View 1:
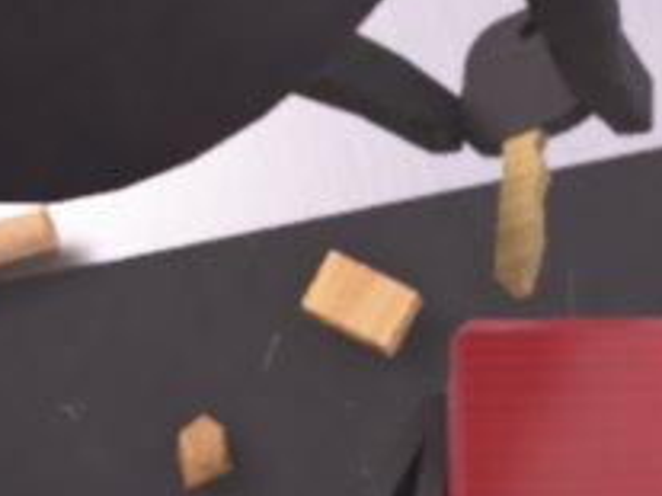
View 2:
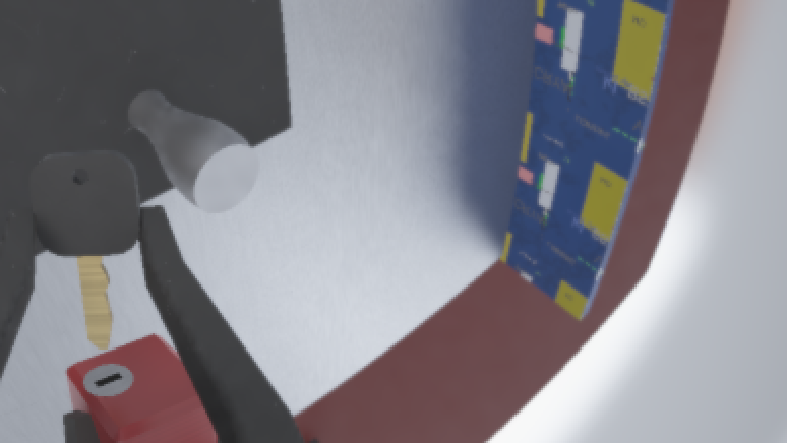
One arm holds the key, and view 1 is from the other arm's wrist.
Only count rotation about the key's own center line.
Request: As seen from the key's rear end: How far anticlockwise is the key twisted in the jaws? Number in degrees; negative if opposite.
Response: -13.1
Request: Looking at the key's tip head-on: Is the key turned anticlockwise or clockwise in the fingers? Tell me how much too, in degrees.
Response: anticlockwise, 13.1 degrees
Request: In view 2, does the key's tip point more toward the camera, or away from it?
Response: away
